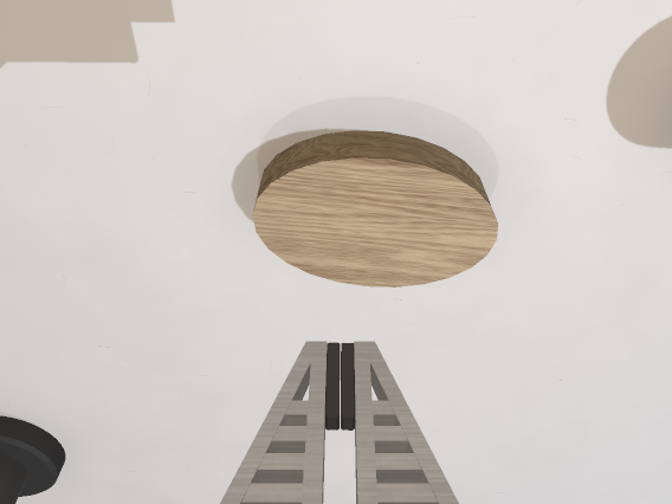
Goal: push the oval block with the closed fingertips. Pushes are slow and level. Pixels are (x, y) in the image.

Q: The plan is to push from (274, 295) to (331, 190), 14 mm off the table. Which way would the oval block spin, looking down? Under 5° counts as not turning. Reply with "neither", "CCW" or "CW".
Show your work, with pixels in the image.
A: In the image, it goes mostly up.
The center of mass is at (375, 212).
The push's line passes left of the center of mass.
Pushing up, left of the center of mass, turns it clockwise.
Answer: CW
